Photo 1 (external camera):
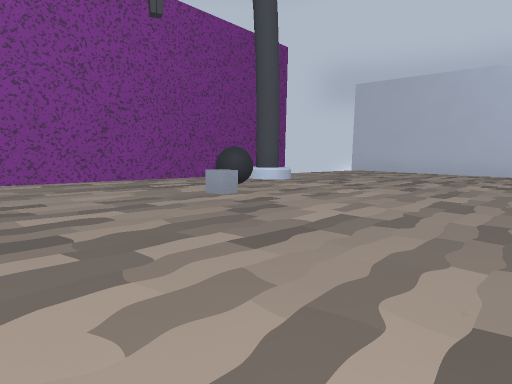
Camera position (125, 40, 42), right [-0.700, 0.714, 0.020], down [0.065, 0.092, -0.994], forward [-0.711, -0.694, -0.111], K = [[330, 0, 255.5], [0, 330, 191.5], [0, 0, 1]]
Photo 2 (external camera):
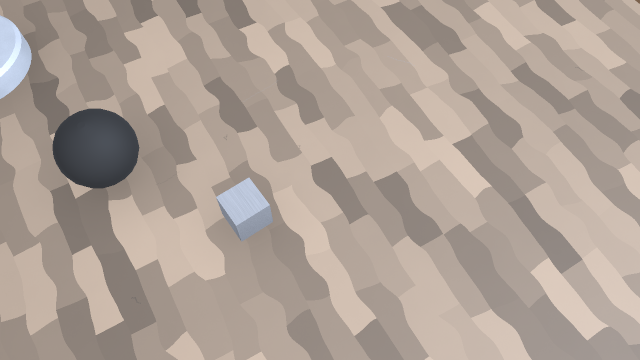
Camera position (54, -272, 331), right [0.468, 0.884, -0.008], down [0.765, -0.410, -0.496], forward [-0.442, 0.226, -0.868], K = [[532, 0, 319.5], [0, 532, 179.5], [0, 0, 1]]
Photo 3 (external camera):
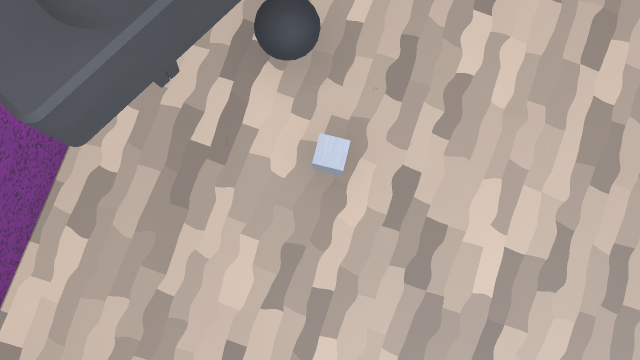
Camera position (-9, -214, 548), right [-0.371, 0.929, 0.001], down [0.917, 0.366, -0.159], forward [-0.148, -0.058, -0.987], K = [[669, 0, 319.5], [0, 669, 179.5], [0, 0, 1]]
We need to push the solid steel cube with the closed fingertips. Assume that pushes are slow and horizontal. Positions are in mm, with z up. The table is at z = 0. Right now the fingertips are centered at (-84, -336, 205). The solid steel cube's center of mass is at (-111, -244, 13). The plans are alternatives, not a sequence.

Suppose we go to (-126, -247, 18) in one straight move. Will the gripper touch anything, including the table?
Yes

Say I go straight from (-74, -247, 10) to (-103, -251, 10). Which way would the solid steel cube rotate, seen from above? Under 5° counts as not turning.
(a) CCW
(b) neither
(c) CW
c

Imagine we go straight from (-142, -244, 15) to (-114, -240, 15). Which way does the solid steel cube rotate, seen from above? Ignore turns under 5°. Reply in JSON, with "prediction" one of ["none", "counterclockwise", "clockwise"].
{"prediction": "clockwise"}

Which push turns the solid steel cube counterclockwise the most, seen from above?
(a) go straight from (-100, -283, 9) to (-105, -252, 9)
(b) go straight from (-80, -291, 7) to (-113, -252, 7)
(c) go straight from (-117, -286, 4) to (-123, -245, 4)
(a)

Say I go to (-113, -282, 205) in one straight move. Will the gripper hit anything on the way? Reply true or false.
false

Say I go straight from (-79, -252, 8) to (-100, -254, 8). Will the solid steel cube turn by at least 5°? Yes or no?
Yes
